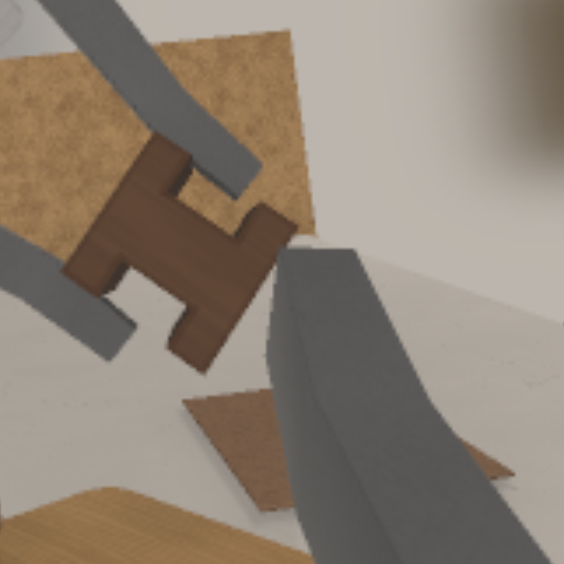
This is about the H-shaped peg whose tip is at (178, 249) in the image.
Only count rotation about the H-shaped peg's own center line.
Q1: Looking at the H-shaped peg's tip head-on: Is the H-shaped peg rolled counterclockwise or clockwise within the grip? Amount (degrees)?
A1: Counterclockwise, 5°
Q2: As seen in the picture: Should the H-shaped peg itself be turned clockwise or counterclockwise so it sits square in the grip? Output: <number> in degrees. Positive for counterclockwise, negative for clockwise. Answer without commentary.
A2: -5
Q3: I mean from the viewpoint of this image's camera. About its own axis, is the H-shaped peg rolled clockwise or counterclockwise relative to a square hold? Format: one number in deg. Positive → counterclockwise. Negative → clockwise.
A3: 5
